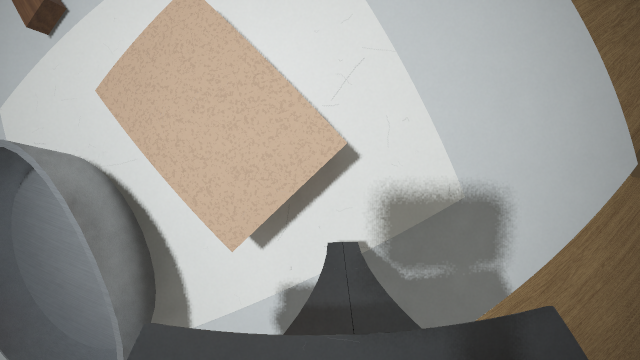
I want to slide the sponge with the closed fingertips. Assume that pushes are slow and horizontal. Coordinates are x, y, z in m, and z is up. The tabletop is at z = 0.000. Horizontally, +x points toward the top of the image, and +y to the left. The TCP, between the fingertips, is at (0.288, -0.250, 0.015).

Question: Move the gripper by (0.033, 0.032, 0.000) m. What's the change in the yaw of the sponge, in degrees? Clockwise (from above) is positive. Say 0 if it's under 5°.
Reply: 0

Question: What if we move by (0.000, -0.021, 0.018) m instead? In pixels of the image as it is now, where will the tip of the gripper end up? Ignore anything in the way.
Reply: (397, 258)

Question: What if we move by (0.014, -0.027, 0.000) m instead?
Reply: (403, 214)
